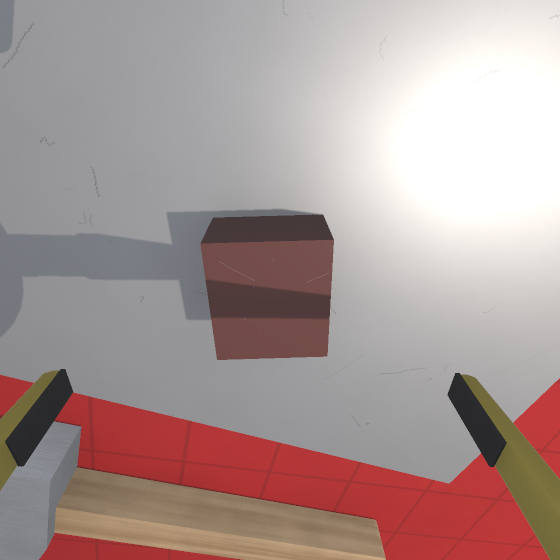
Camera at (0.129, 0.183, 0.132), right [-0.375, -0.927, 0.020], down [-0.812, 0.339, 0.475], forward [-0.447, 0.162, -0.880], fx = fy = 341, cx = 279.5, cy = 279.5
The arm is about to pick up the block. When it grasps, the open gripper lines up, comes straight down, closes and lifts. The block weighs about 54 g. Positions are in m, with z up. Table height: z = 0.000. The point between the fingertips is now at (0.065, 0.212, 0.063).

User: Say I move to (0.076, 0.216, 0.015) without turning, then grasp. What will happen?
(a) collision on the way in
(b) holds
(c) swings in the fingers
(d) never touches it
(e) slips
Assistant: b

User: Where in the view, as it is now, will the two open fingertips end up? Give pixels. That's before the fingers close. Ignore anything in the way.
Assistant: (108, 272) and (380, 277)

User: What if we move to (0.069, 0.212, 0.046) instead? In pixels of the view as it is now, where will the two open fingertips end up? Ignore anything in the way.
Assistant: (89, 333) and (425, 337)

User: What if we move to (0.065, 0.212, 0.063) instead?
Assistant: (71, 381) and (450, 384)

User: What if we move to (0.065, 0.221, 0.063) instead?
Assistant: (43, 391) and (418, 393)

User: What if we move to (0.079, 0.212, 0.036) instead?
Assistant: (85, 291) and (407, 296)

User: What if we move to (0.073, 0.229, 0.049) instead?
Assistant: (27, 347) and (370, 351)

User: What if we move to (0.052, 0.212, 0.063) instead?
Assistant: (100, 412) and (457, 414)
